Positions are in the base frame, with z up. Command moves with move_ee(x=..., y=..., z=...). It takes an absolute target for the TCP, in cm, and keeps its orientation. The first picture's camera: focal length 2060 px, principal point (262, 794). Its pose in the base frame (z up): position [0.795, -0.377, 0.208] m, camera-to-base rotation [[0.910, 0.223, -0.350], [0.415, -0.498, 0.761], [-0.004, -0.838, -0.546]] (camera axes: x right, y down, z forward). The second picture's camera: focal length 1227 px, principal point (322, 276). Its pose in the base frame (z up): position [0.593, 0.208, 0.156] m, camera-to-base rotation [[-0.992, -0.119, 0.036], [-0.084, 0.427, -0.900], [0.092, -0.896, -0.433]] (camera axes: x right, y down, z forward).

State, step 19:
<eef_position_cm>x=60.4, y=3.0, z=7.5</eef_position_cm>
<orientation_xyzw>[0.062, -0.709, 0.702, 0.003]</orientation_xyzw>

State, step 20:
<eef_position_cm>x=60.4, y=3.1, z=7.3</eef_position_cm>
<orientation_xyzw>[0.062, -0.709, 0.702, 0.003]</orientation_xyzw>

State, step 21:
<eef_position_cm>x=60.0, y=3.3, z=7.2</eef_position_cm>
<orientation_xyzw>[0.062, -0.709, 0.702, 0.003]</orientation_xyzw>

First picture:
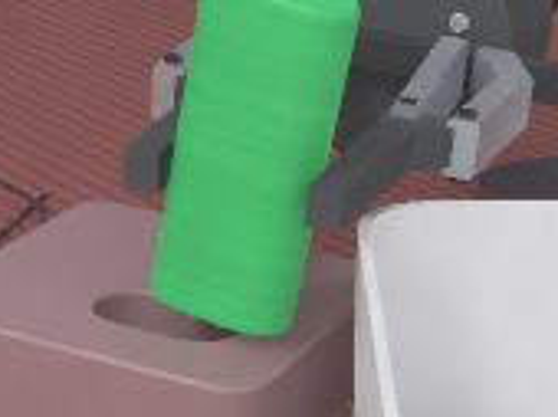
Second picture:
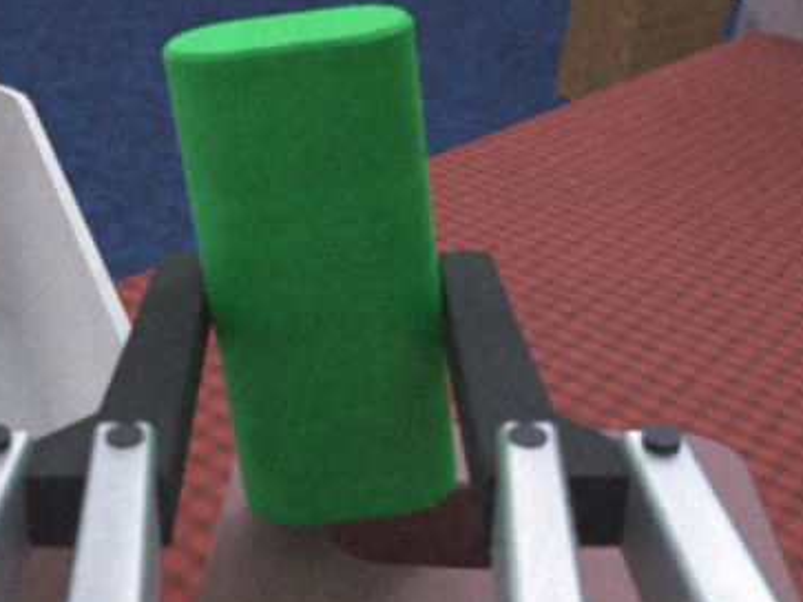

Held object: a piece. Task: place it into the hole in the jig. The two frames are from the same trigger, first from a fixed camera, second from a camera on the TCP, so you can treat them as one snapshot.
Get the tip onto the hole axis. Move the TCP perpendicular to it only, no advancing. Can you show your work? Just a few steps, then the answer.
Now at x=60.0, y=3.3, z=7.2
Move by x=-1.4, y=0.1, z=0.1
x: 60.0 - 1.4 = 58.6
y: 3.3 + 0.1 = 3.4
z: 7.2 + 0.1 = 7.3
So: move_ee(x=58.6, y=3.4, z=7.3)
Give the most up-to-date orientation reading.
[0.062, -0.709, 0.702, 0.003]
